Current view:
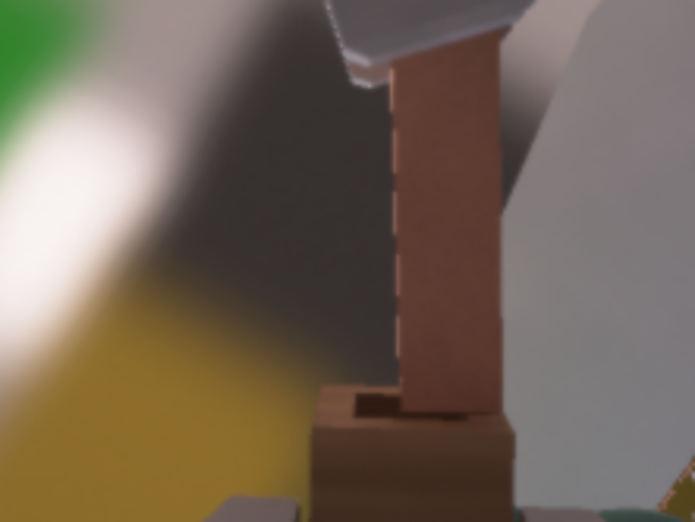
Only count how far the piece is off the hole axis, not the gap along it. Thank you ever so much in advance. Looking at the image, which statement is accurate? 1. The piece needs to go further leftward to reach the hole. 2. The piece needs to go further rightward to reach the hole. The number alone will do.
1
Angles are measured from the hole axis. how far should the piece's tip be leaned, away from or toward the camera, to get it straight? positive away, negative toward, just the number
-12°
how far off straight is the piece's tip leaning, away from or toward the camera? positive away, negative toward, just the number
+12°
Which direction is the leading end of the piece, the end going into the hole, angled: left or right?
right
